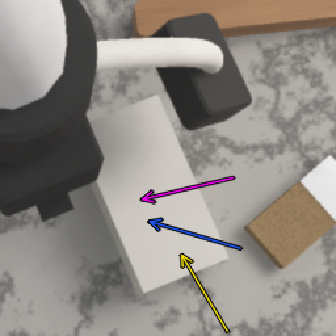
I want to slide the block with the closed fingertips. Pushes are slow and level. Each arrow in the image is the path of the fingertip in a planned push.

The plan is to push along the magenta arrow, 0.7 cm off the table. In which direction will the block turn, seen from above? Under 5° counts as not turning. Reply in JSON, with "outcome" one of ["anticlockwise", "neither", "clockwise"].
{"outcome": "neither"}

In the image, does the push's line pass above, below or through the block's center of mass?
Through it

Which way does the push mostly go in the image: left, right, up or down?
left
